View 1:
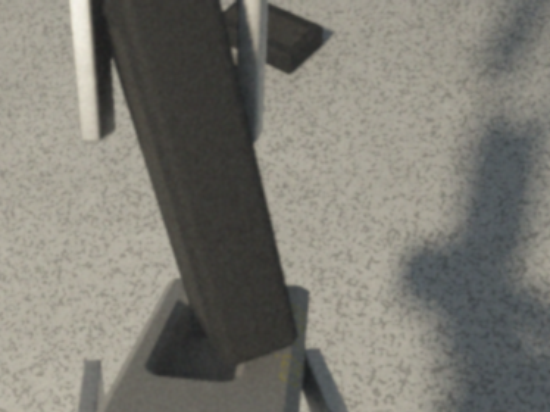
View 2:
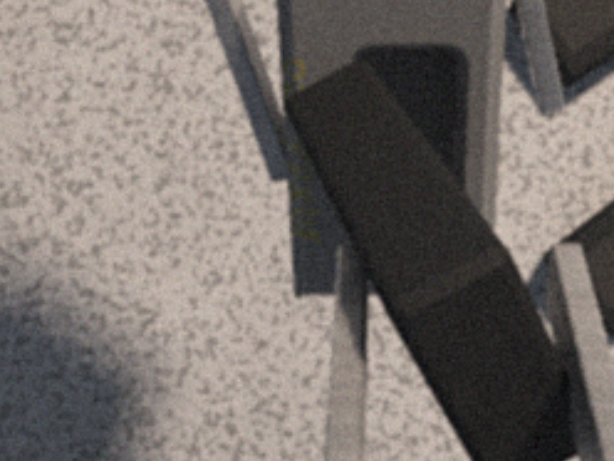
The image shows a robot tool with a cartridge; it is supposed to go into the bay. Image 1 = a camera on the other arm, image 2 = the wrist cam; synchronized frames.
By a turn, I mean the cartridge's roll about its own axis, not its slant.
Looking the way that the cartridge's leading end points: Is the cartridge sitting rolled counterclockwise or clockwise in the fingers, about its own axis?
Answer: counterclockwise

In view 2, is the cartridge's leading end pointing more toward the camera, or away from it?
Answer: away

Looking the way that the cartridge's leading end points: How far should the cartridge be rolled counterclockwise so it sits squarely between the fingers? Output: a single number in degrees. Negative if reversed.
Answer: -25

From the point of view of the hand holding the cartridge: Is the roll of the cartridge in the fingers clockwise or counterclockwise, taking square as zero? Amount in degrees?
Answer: counterclockwise, 25°
